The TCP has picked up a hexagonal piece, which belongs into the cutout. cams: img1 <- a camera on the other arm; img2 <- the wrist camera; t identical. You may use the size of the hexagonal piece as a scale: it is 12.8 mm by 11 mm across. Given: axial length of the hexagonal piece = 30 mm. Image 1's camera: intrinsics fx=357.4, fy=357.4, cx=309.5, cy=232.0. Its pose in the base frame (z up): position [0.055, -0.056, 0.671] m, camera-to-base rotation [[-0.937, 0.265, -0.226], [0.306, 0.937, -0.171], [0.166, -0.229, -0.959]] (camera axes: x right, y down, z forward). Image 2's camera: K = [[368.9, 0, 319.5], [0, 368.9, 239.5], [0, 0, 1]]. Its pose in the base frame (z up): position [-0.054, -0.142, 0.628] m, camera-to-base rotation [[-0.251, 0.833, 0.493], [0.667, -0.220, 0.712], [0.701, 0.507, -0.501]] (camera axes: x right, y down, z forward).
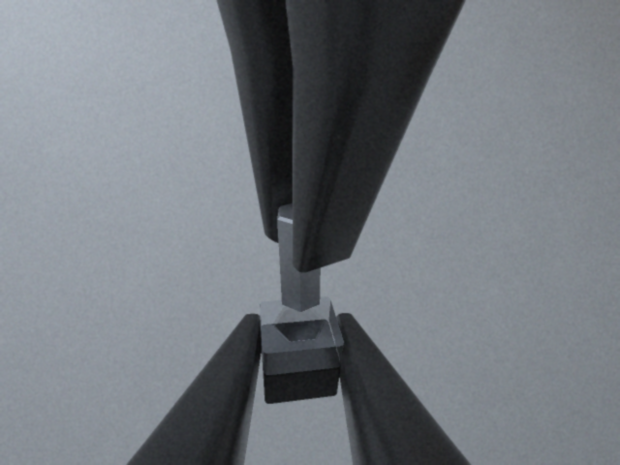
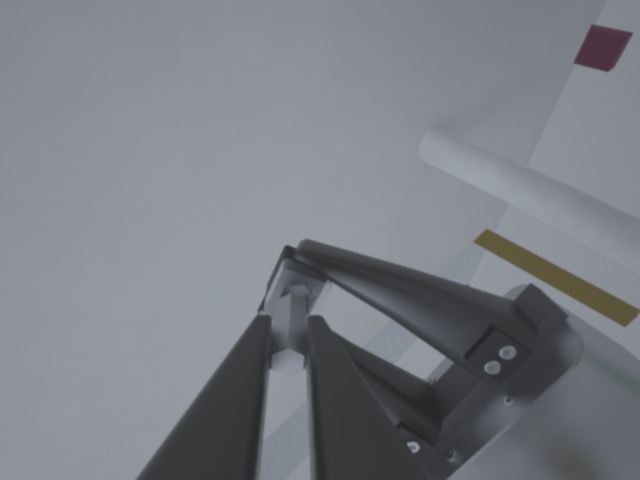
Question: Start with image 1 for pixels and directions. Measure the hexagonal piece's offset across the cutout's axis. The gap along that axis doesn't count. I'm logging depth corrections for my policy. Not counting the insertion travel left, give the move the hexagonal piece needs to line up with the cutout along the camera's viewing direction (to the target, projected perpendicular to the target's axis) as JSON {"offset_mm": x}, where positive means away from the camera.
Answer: {"offset_mm": -2.9}

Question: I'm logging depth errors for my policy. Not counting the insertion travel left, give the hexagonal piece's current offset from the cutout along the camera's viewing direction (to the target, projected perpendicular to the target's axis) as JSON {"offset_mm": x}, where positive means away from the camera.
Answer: {"offset_mm": 2.9}

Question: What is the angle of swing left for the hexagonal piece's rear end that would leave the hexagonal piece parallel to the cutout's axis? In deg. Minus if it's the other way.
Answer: -2

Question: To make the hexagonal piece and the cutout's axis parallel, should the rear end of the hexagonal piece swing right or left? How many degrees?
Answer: 2° right

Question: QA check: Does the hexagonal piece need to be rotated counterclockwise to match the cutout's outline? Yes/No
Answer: No

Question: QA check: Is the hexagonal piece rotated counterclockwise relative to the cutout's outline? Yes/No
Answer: Yes
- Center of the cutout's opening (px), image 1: x=299, y=322
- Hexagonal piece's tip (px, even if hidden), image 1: x=300, y=298
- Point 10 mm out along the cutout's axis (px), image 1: x=300, y=297
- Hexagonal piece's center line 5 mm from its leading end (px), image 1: x=300, y=285
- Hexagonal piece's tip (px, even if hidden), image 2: x=290, y=306
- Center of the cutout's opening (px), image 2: x=297, y=300
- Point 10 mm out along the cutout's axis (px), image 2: x=297, y=315
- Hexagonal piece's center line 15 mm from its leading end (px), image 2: x=289, y=331
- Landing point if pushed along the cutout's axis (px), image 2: x=291, y=297
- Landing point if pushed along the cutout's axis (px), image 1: x=300, y=315
